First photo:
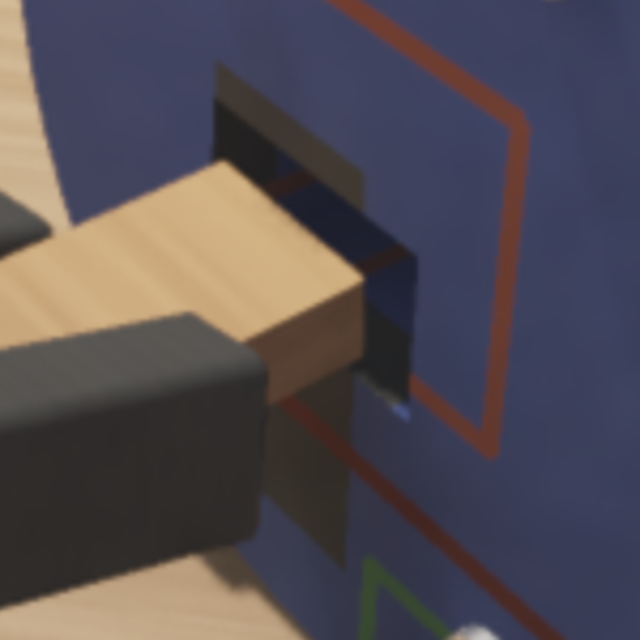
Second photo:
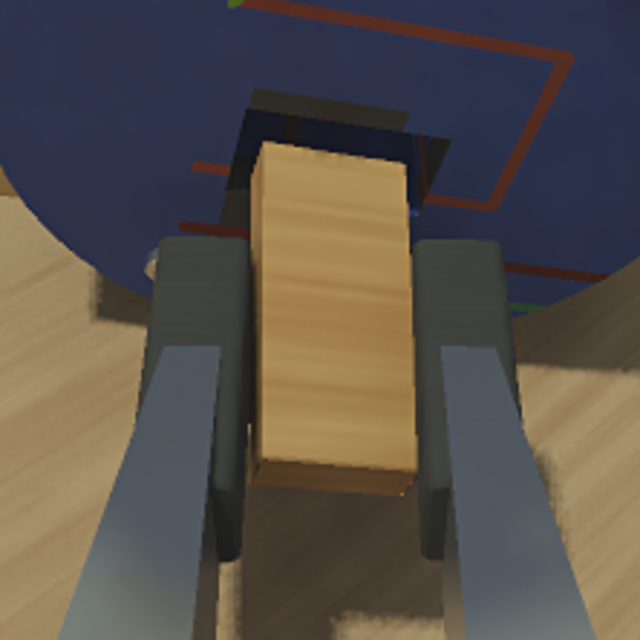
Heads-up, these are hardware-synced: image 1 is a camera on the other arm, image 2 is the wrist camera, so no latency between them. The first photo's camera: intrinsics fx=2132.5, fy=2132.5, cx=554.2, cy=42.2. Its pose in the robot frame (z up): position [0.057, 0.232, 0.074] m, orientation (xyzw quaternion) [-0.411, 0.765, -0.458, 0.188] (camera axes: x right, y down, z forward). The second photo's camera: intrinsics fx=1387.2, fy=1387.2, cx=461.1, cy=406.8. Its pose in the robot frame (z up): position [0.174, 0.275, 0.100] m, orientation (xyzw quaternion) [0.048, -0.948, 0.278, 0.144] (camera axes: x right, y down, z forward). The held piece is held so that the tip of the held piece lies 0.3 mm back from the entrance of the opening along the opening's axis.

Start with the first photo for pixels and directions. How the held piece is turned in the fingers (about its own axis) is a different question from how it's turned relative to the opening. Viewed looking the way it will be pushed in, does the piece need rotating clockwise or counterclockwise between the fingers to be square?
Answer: counterclockwise
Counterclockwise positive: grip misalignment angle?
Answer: -14°
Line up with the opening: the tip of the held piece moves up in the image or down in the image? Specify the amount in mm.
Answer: 0 mm
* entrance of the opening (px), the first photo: (307, 254)
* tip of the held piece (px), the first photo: (295, 255)
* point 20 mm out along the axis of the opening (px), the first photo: (40, 368)
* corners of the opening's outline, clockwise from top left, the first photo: (212, 95), (418, 257), (407, 420), (211, 251)
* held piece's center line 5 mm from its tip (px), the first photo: (232, 285)
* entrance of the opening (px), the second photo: (337, 165)
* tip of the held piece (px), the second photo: (328, 169)
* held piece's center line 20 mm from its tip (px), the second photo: (331, 326)
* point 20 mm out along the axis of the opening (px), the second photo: (344, 315)
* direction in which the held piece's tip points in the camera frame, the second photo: [-0.06, -0.88, 0.46]
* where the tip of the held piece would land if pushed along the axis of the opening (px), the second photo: (327, 166)
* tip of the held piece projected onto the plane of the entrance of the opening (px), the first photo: (299, 253)
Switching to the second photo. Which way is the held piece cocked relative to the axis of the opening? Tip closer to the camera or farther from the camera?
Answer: closer
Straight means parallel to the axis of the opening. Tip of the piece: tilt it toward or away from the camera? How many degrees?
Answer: Away, 3°
